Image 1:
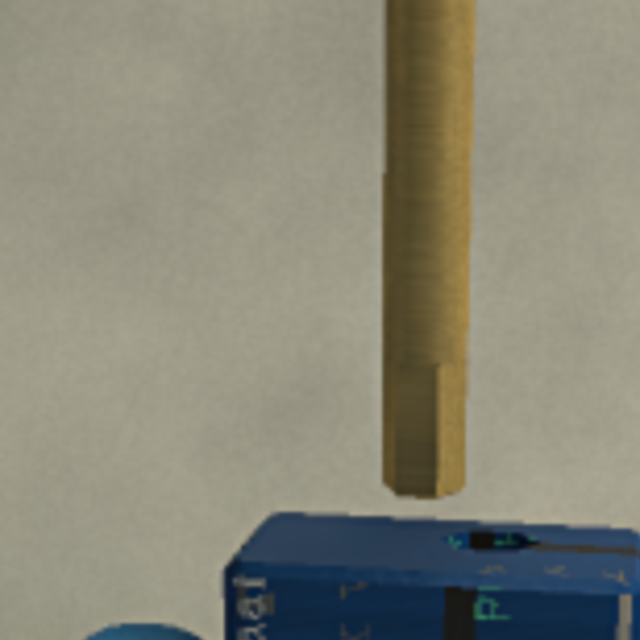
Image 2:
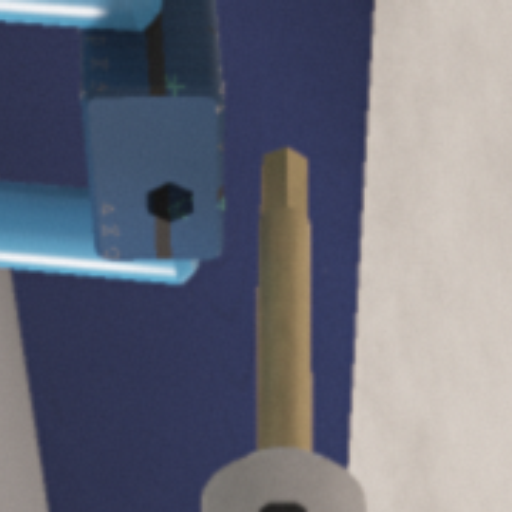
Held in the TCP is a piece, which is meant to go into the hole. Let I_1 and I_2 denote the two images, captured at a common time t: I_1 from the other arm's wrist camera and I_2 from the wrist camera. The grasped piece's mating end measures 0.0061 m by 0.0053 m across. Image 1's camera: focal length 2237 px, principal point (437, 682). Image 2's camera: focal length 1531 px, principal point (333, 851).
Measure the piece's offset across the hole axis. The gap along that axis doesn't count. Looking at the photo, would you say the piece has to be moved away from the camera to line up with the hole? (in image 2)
Yes
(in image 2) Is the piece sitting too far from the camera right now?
No
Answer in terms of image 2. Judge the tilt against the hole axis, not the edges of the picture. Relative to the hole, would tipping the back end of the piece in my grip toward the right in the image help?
Yes
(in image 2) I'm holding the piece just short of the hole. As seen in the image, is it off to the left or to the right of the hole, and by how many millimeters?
To the right, 14.6 mm
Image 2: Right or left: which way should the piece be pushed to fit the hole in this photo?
It should be pushed to the left.
